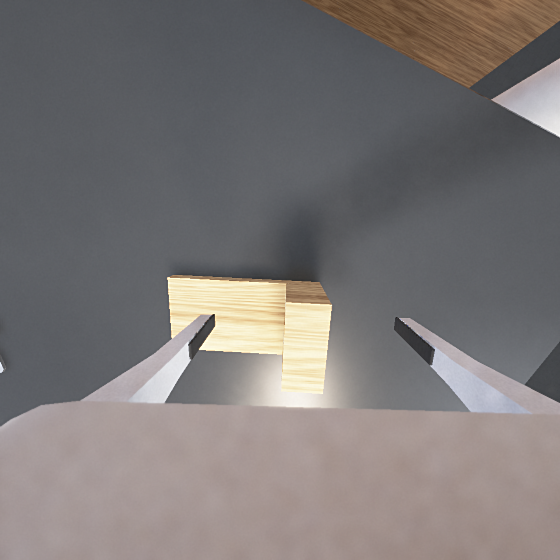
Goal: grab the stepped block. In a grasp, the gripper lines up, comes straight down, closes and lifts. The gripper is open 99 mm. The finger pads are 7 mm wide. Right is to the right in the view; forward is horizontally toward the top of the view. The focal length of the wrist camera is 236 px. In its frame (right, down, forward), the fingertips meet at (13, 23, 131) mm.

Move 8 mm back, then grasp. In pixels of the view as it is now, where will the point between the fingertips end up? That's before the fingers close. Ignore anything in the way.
(304, 333)

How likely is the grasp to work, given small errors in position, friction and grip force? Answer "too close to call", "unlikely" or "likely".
unlikely
